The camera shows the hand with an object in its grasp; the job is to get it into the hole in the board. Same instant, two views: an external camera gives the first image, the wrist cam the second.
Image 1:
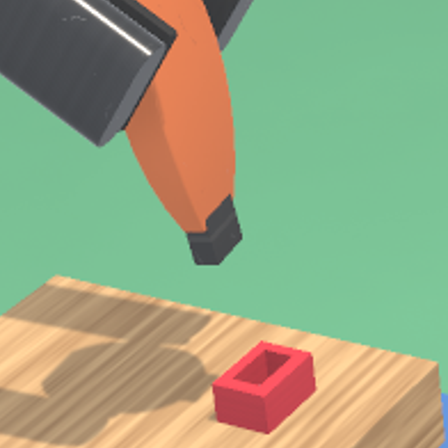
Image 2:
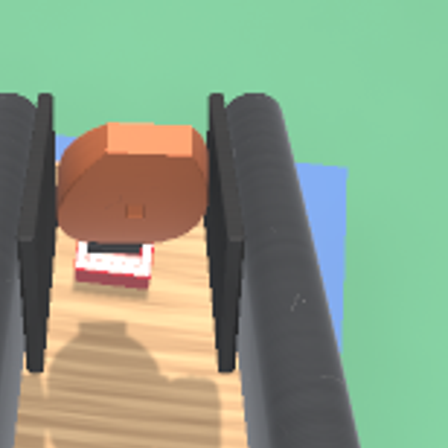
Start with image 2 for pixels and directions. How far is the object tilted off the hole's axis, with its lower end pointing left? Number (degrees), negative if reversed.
4

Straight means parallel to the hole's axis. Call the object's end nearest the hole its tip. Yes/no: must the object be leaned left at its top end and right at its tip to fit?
yes

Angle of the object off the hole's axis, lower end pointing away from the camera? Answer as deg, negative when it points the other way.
6

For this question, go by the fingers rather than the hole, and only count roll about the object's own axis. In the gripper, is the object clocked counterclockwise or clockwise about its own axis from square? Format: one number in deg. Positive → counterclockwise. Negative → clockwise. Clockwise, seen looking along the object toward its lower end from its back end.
-1

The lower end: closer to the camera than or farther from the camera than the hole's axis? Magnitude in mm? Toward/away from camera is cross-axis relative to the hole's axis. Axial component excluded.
Closer, 6 mm

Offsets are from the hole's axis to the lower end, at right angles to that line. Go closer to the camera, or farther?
Farther.
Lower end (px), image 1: [219, 251]
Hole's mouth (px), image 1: [262, 366]
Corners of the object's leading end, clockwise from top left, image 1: [220, 238], [242, 239], [218, 265], [196, 264]
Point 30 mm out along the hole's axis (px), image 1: [242, 215]
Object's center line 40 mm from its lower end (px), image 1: [159, 43]
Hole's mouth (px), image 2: [115, 248]
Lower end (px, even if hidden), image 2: [112, 241]
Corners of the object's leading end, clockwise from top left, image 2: [88, 228], [137, 230], [136, 254], [87, 252]
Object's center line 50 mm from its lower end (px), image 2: [142, 159]
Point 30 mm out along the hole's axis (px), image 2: [120, 191]
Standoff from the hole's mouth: 21 mm
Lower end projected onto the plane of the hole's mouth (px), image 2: [109, 277]
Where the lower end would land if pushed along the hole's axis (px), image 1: [233, 358]
